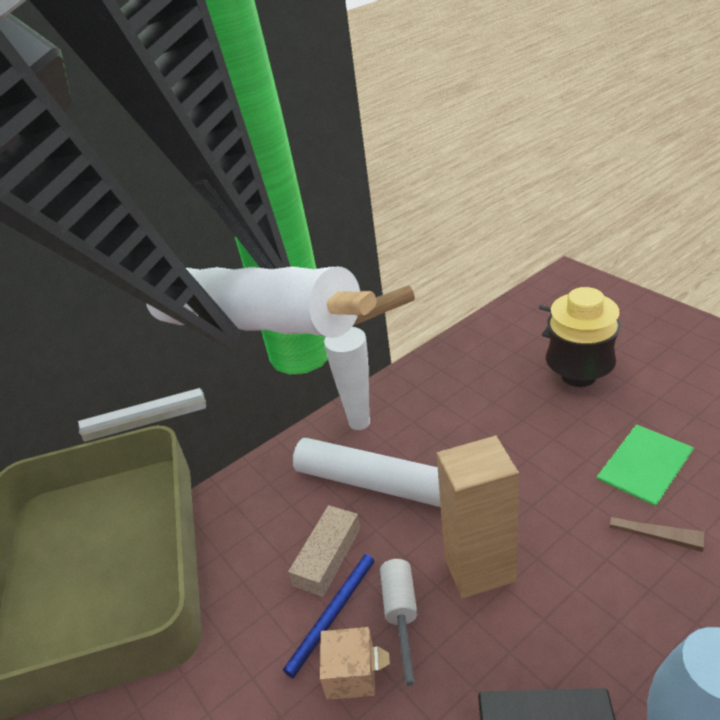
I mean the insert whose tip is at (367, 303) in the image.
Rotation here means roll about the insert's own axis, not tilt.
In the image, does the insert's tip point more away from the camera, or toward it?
toward

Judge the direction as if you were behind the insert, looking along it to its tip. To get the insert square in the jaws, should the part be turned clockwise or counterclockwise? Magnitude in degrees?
clockwise, 17 degrees
